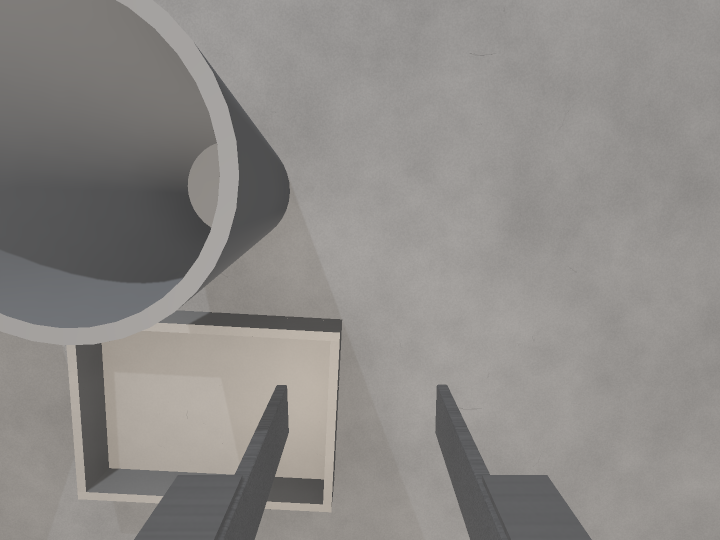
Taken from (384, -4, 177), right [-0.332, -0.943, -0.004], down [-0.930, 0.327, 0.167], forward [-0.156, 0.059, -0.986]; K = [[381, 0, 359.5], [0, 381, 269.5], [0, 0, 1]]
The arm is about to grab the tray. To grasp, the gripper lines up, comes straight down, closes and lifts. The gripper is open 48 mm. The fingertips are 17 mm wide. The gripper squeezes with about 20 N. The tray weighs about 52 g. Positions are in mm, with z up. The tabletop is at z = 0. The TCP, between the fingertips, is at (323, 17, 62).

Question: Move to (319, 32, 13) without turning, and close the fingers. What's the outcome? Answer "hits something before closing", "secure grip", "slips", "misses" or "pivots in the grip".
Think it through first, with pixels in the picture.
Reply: Open fingertips: (281, 369) and (386, 369)
Their height above the table: 13 mm
Way in: clear.
The fingers overlap it by 7 mm from their tips.
Width at the pads: 4 mm
Once gripped, the pads press on it head-on.
Weight: about 52 g
Center of mass: (215, 403), 62 mm horizontally from the middle of where it's gripped
The pads can hold that.
Answer: secure grip
